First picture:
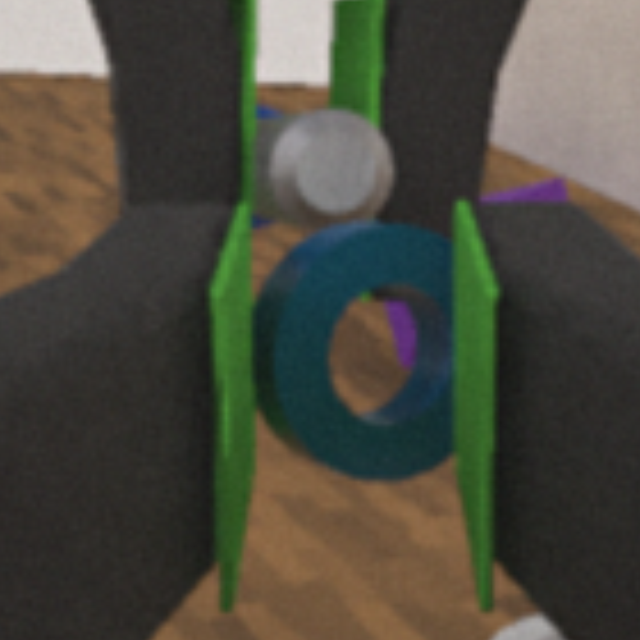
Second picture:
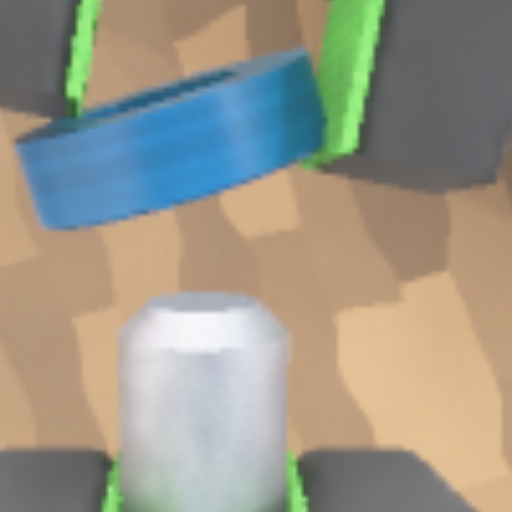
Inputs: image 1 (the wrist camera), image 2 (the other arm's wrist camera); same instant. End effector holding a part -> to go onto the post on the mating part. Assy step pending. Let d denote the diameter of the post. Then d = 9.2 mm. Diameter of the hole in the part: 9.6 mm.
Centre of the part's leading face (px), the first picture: (357, 346)
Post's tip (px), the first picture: (336, 171)
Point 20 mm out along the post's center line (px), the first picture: (398, 175)
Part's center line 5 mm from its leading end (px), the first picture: (391, 354)
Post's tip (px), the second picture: (202, 302)
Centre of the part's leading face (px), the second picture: (185, 183)
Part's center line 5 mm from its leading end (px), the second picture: (161, 98)
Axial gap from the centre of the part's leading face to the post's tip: 5 mm
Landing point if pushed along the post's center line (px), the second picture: (186, 264)
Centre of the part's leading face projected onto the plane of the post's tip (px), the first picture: (344, 339)
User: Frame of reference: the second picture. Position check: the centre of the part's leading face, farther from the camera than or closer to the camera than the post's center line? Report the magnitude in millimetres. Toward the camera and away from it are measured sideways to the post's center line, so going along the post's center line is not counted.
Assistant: Farther, 12 mm
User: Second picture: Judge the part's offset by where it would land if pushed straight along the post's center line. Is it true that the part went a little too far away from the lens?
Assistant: Yes
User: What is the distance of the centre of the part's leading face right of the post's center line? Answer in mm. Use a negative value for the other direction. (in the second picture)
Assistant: -1
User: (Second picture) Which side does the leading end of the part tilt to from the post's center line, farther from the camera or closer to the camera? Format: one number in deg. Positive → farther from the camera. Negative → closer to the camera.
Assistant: 0
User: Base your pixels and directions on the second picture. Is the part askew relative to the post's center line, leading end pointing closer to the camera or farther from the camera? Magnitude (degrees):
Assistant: 0 degrees
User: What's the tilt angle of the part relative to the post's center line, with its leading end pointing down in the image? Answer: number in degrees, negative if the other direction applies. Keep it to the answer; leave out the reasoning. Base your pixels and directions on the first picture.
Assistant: 0
